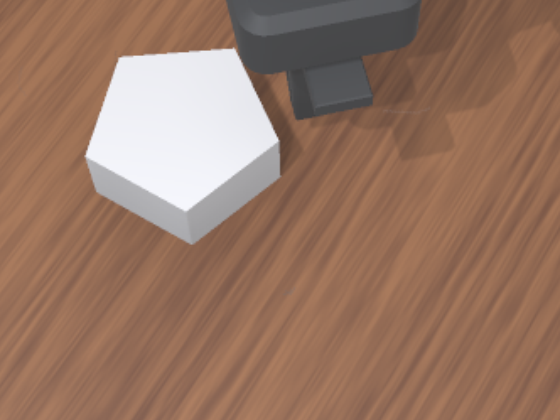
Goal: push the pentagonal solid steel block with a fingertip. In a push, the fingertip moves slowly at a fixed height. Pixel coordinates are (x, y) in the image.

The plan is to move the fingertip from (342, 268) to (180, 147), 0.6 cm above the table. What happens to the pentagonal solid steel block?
It slides along with almost no turn.
